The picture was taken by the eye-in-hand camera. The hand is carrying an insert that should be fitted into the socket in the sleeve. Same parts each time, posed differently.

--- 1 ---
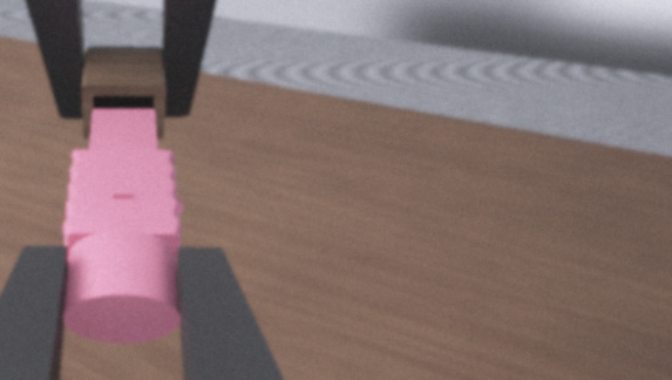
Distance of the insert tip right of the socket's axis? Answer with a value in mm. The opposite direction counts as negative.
0.0
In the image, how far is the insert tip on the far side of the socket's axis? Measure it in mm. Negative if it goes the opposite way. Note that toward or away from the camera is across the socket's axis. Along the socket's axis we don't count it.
0.0
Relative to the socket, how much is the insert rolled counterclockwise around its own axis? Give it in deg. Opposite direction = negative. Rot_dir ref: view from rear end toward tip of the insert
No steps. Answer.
0
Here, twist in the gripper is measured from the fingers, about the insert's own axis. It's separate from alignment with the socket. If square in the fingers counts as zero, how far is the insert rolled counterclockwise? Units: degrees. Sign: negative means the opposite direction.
0
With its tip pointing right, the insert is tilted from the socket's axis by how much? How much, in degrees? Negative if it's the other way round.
0

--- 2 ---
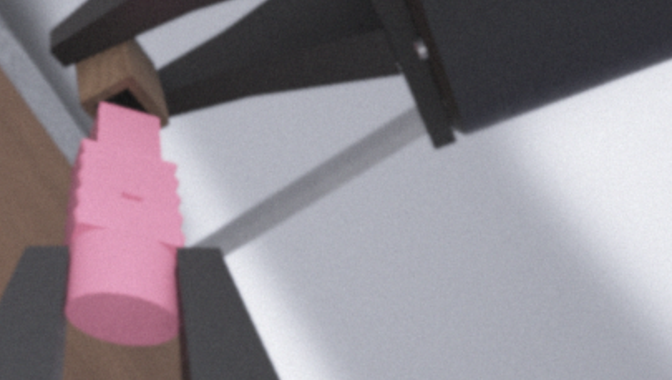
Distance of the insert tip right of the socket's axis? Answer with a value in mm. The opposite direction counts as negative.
-1.0
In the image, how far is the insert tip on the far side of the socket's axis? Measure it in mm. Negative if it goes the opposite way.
-2.6
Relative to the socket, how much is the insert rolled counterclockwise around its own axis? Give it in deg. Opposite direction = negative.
41
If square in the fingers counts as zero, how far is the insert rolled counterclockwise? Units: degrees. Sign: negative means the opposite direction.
-17
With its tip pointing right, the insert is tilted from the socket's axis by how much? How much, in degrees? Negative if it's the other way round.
5

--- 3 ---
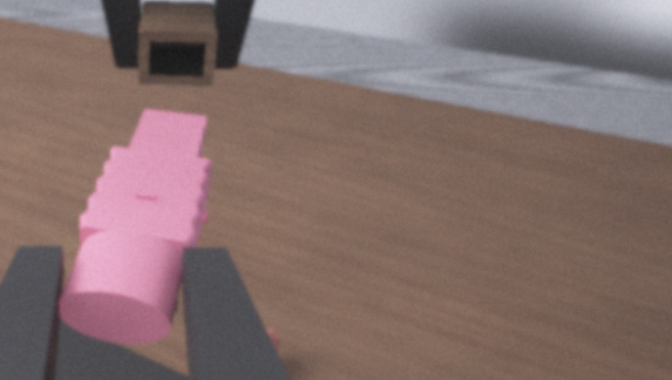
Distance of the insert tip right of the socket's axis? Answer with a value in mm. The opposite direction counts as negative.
-0.6
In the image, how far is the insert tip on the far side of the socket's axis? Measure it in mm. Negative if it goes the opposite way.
5.3
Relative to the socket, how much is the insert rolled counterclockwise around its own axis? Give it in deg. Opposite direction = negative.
-1
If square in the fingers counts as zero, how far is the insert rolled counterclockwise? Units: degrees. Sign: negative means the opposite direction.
-1
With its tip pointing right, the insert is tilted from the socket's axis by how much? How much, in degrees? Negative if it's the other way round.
9

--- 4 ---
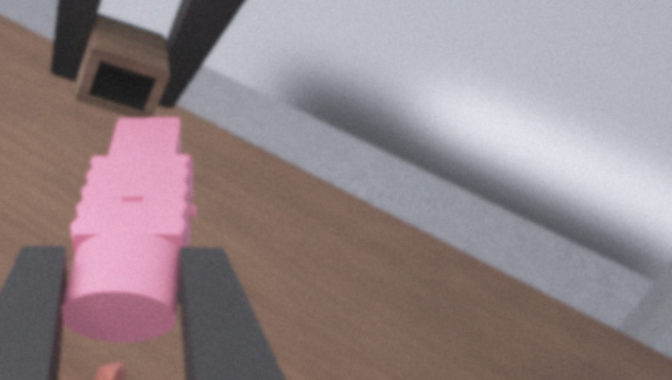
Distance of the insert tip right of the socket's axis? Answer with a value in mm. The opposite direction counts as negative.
6.2
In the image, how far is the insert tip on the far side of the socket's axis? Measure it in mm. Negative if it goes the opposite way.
6.4
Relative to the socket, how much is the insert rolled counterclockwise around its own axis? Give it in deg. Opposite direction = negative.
24
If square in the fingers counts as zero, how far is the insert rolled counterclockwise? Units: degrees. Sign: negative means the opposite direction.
5
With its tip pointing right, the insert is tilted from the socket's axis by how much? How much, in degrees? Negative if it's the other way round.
6

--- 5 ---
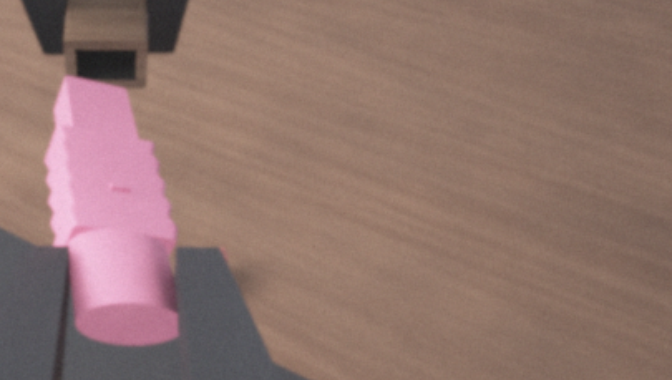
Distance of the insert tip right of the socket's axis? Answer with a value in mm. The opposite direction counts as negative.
-3.4
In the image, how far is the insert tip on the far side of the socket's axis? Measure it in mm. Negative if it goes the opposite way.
-2.0
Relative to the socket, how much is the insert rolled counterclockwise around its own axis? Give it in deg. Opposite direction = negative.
-20
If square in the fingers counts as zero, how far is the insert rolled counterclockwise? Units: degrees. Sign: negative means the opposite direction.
-19
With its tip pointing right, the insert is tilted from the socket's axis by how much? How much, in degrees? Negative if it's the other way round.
-8

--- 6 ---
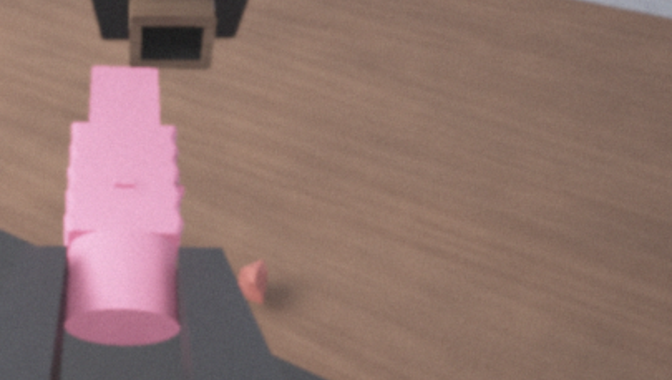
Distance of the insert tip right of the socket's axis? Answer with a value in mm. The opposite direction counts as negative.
-10.9
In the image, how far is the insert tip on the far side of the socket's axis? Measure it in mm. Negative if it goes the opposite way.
0.3
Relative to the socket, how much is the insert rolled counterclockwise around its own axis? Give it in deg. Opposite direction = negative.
-2
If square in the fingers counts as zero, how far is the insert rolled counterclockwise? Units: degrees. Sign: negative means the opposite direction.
-2
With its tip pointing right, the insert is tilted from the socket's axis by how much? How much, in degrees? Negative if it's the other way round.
0

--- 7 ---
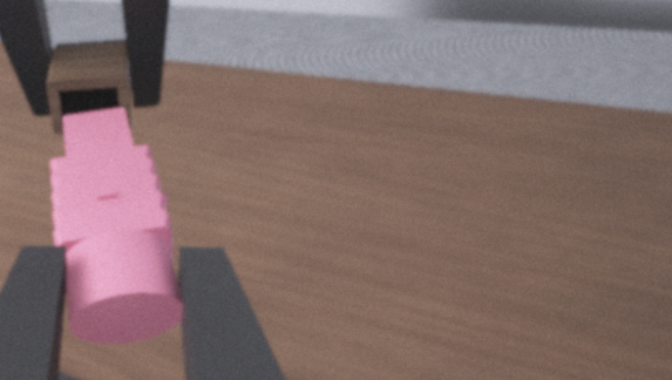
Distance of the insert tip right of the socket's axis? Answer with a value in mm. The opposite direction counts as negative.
1.8
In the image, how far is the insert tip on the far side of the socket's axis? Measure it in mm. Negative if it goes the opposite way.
-0.2
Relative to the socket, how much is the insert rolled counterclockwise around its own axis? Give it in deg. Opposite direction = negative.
2
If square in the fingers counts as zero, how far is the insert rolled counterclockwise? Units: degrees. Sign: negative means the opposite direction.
6
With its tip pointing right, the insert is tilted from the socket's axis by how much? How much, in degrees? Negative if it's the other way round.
-6
